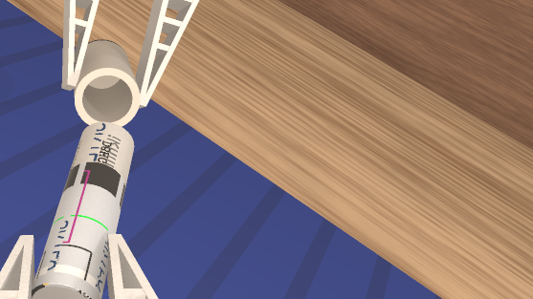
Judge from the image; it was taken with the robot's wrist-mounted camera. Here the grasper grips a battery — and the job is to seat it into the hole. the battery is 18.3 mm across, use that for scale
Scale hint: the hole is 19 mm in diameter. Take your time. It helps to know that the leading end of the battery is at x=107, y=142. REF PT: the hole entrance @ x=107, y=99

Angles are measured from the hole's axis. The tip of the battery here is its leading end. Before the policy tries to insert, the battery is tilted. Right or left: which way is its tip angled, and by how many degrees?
Right, 16 degrees

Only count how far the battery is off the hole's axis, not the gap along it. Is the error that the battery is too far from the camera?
Yes

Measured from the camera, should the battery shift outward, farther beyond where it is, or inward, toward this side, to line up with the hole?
Inward

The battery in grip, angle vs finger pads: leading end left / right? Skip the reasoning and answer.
Right

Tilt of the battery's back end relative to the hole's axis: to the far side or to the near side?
Far side

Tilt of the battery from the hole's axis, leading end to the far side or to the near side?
Near side

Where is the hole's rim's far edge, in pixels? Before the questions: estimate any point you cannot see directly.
x=111, y=122

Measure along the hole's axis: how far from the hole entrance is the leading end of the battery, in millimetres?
28.4 mm

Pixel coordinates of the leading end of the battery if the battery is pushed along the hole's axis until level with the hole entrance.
x=103, y=113
